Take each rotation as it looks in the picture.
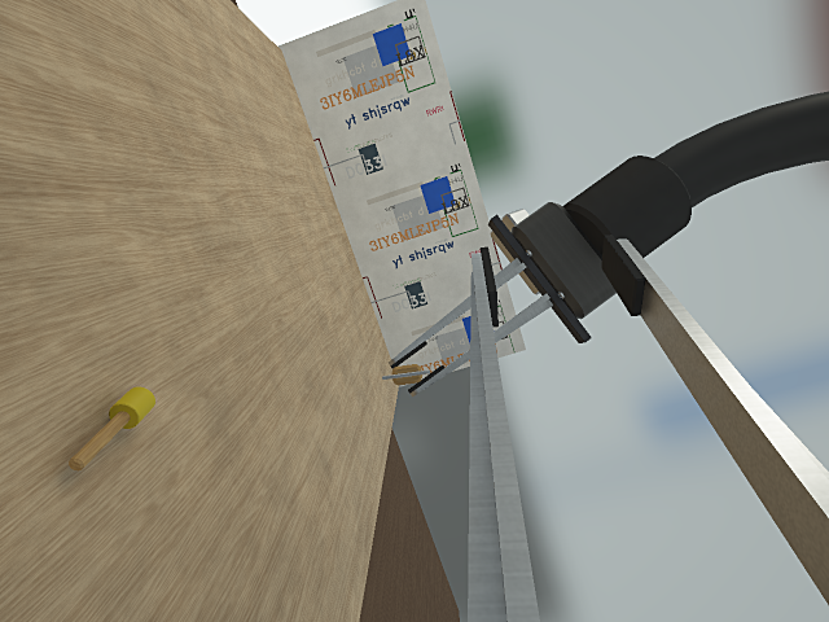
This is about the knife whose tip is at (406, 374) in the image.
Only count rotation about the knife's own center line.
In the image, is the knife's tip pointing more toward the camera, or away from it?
toward
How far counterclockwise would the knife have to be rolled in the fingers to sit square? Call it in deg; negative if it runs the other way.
28
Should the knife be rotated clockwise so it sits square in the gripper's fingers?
no
